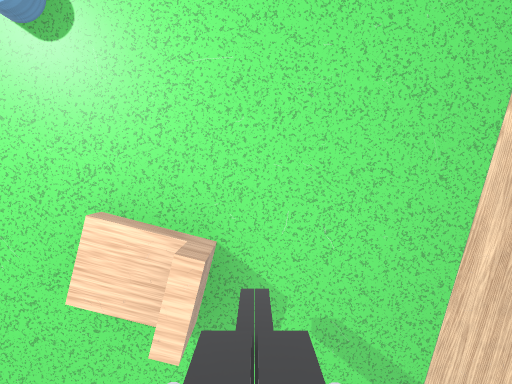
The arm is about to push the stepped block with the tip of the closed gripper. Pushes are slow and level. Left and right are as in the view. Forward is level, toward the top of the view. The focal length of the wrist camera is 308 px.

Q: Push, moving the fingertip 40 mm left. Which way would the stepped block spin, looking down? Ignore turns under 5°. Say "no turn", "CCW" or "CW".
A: no turn

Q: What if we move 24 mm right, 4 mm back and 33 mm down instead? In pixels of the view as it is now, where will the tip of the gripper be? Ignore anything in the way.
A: [294, 281]

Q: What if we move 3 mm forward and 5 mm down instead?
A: [254, 287]
